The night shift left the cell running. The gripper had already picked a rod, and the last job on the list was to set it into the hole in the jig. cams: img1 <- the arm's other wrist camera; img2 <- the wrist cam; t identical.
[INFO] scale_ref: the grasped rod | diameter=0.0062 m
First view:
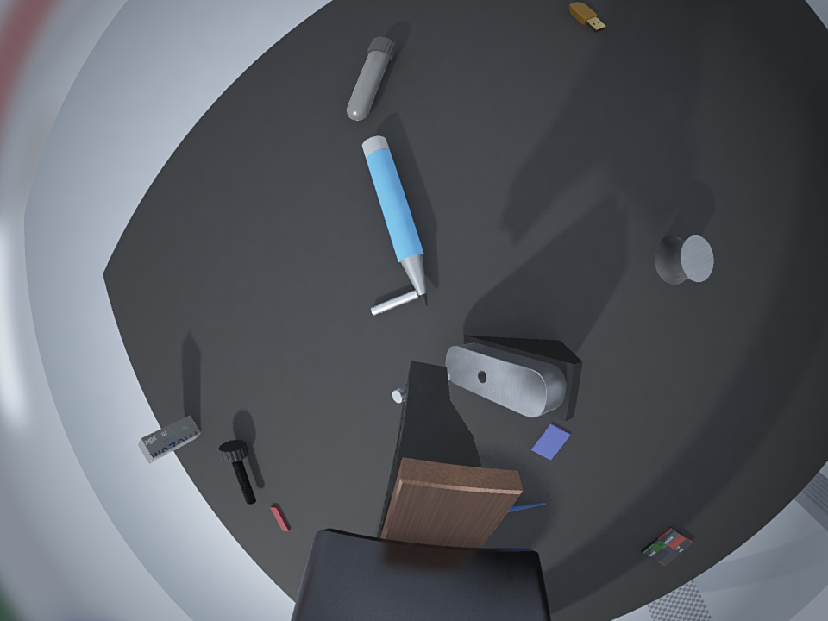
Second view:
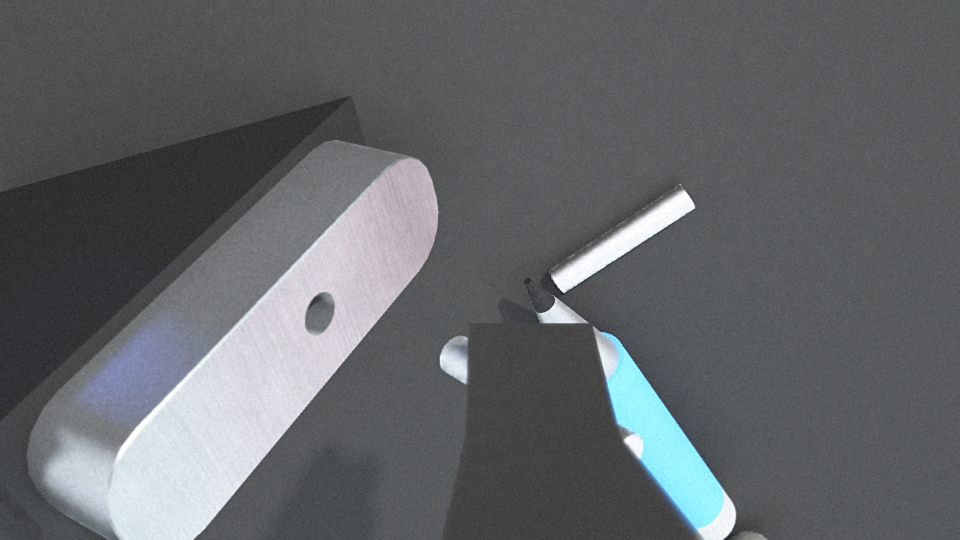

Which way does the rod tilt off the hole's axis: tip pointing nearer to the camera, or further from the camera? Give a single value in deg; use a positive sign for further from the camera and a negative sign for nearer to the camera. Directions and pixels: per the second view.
12.1

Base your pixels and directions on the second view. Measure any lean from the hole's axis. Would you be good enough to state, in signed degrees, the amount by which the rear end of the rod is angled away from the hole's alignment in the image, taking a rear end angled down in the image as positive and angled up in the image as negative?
+9.2°

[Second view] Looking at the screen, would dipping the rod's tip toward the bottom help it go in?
Yes

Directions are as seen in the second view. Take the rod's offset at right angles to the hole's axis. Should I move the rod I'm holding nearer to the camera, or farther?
I should move it nearer.

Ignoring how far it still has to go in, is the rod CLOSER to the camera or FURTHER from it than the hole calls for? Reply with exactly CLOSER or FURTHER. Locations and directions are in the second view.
FURTHER
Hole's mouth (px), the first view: x=482, y=376
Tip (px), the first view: x=445, y=375
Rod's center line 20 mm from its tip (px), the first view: x=418, y=387
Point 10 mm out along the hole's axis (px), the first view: x=468, y=379
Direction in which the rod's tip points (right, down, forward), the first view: [0.71, -0.14, 0.69]
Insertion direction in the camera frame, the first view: [0.86, -0.04, 0.51]
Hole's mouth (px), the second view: x=320, y=313
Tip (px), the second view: x=453, y=353
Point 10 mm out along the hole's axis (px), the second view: x=369, y=330
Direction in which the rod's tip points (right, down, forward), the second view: [-0.68, -0.33, 0.65]
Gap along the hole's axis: 23 mm
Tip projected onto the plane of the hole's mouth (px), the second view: x=338, y=314
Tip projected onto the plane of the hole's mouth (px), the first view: x=478, y=369

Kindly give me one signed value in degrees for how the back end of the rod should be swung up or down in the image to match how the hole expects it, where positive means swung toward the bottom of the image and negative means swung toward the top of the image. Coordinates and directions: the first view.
-9.8°

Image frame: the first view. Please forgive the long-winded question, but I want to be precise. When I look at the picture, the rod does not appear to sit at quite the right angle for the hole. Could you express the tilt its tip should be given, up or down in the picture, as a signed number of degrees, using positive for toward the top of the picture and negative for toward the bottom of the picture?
-9.8°
